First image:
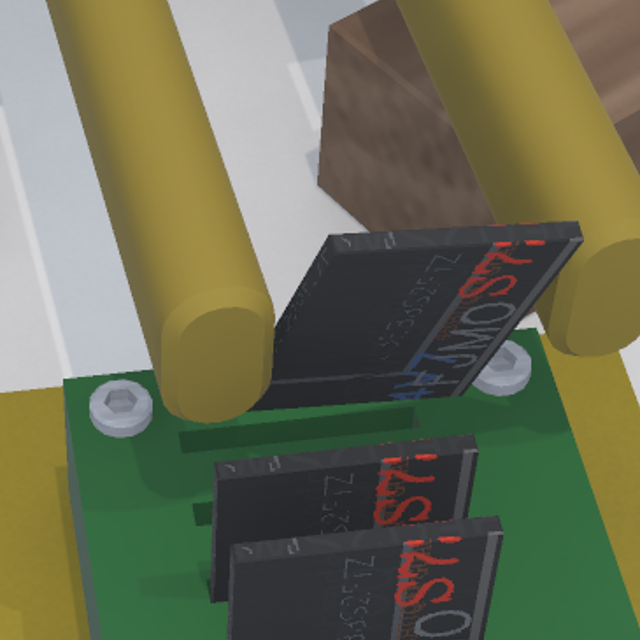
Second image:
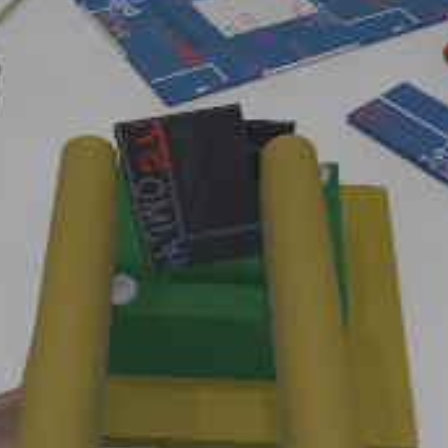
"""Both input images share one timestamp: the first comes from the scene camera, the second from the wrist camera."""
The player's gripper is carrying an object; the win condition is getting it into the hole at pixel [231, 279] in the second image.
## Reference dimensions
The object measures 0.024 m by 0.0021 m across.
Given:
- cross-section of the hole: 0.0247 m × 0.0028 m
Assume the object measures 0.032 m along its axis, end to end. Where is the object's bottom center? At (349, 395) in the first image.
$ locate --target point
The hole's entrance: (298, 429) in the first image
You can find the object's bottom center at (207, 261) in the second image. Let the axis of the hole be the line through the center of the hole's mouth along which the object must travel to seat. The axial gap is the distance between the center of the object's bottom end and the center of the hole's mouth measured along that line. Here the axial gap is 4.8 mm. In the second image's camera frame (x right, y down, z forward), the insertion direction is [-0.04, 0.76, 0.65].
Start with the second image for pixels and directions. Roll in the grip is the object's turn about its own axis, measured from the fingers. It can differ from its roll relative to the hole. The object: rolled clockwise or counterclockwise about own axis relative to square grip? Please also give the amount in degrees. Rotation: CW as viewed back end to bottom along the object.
clockwise, 1.4°
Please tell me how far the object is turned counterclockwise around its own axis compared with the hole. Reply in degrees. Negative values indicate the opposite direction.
4.5
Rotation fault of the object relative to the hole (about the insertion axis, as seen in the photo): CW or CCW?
CCW
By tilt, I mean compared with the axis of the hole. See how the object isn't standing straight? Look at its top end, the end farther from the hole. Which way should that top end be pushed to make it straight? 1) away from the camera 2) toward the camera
2
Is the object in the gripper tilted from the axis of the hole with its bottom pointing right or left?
right
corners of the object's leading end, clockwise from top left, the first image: (235, 394), (456, 378), (461, 396), (239, 413)
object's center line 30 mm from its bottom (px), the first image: (451, 247)
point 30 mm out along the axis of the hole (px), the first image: (313, 228)
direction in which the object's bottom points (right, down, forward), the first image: [-0.16, 0.47, 0.87]
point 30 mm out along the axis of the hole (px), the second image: (234, 166)
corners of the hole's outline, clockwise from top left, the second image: (171, 272), (292, 277), (292, 287), (169, 282)
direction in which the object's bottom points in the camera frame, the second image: [0.16, 0.89, 0.43]
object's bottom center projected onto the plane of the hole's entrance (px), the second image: (207, 278)
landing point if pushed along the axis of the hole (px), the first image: (346, 425)
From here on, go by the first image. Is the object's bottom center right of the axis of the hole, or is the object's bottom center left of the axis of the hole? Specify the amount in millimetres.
right, 4.8 mm
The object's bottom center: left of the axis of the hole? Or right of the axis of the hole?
right
